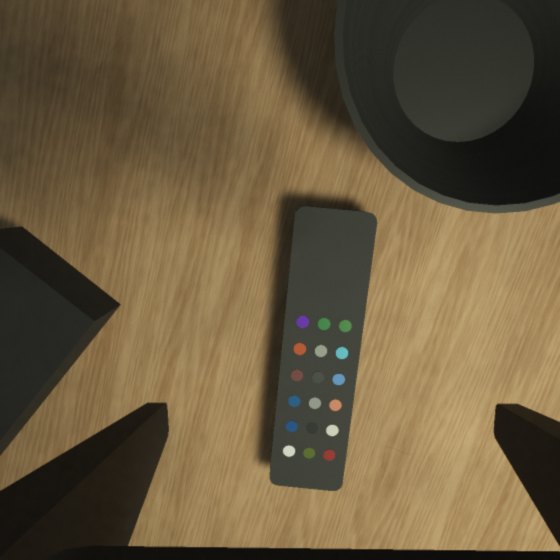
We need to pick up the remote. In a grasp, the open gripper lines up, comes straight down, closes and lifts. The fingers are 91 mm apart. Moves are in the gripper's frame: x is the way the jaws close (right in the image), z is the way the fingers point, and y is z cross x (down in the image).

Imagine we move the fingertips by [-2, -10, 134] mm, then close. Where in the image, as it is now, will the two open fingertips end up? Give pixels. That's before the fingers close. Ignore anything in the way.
[228, 287] and [388, 286]

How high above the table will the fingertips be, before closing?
10 mm

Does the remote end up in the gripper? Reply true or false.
true

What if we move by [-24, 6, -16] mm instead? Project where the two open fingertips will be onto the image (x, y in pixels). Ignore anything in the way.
[59, 469] and [424, 471]

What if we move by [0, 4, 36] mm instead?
[195, 379] and [449, 379]

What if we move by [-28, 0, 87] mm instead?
[160, 327] and [352, 327]

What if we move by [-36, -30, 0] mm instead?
[29, 315] and [365, 313]
